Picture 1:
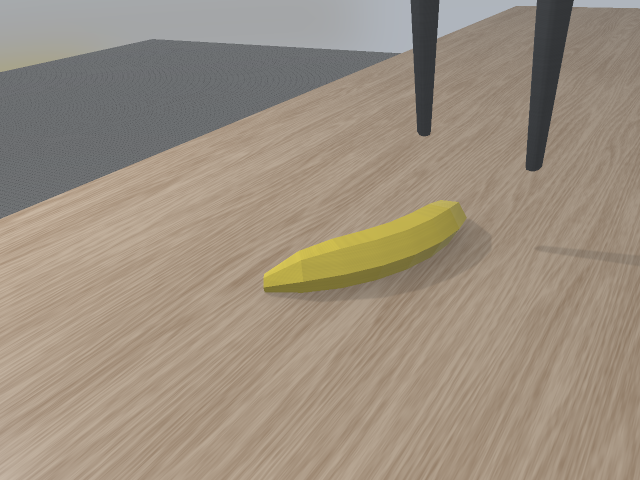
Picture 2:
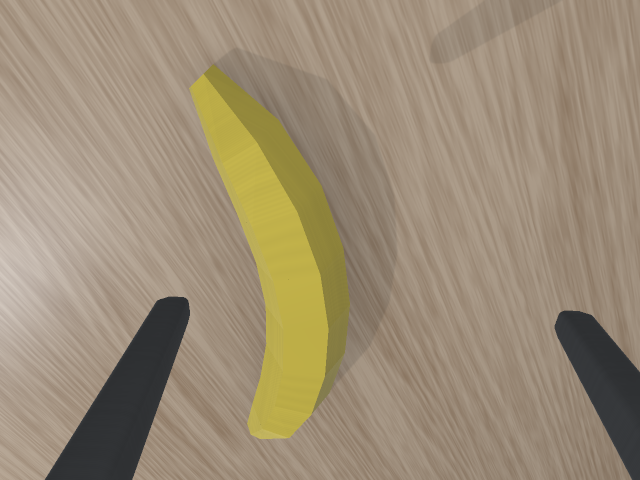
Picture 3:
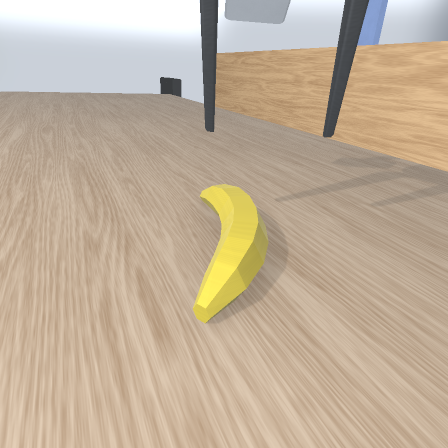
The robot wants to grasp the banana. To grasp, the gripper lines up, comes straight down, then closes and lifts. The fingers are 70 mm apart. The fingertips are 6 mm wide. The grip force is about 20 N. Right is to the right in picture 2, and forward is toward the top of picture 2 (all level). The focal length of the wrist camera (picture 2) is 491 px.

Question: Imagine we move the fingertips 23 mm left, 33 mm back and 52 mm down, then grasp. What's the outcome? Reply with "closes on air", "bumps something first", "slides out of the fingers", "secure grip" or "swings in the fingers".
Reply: secure grip

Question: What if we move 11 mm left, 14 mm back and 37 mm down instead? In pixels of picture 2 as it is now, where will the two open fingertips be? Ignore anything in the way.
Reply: (191, 257) and (449, 266)

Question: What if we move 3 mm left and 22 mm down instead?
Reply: (199, 246) and (505, 256)

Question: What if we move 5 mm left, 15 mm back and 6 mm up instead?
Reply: (168, 388) and (526, 401)
